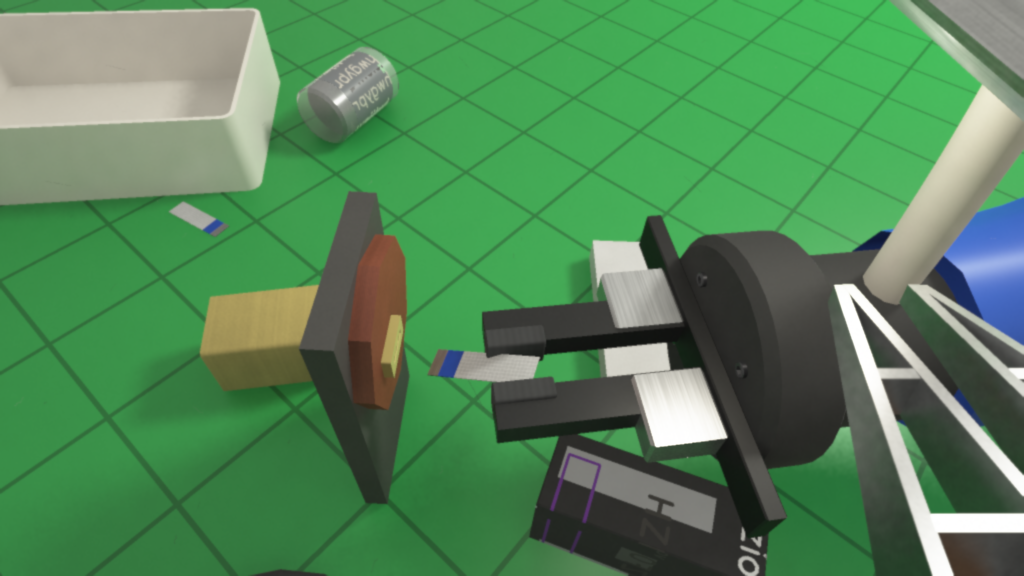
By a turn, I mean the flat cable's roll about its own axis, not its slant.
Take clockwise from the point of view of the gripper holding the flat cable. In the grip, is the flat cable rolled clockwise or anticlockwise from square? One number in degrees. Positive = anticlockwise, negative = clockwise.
-7
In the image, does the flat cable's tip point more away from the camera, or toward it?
Away
